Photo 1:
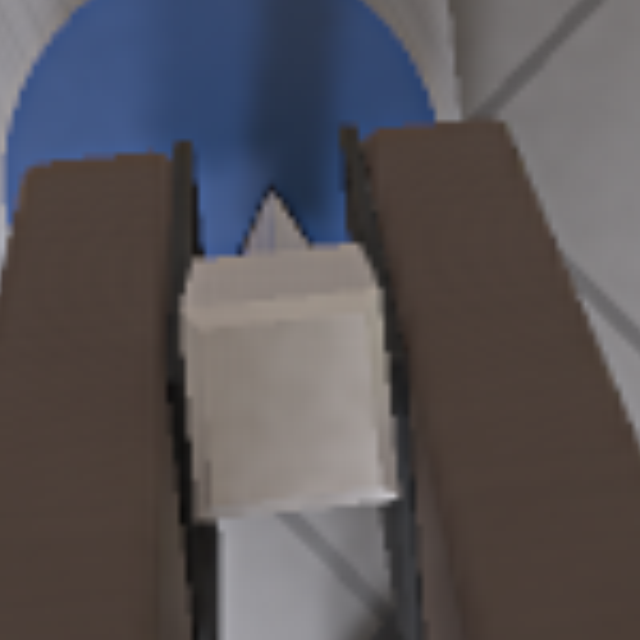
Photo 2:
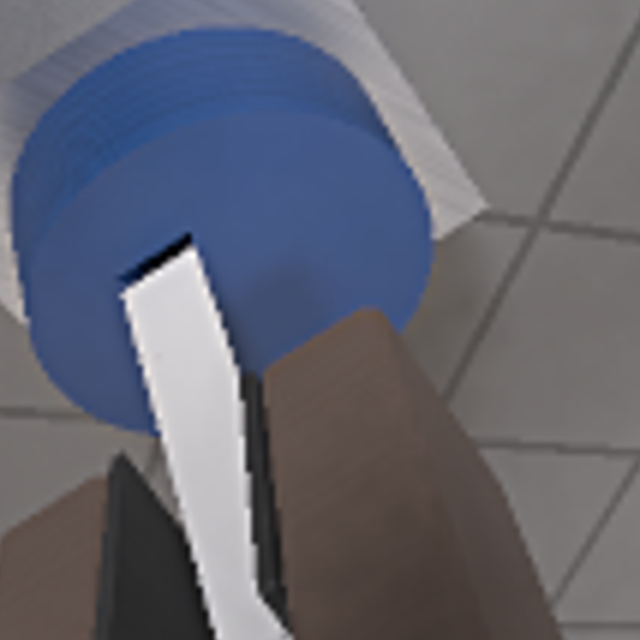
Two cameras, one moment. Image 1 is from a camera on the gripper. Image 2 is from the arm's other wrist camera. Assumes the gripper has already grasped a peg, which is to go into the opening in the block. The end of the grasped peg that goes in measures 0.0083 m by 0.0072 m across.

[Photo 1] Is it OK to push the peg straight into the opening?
Yes. It's lined up and straight, so push it straight in.

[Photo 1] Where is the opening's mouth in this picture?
(275, 237)

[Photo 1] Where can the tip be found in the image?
(275, 242)

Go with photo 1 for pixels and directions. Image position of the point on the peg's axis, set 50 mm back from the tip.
(285, 355)

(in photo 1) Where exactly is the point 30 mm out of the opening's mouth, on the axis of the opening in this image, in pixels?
(280, 291)

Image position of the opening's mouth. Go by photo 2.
(167, 270)

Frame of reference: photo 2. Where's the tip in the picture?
(171, 284)

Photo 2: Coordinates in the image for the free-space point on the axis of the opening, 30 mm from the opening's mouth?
(241, 506)

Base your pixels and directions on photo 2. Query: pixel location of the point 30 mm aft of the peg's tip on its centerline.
(247, 525)

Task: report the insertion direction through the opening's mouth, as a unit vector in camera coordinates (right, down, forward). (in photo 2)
[-0.27, -0.51, 0.82]

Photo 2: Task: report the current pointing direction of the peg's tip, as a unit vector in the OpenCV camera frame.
[-0.27, -0.51, 0.82]

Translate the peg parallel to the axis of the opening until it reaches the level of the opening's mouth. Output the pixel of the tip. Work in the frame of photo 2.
(166, 269)

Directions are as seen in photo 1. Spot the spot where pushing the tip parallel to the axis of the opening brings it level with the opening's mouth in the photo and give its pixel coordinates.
(275, 238)
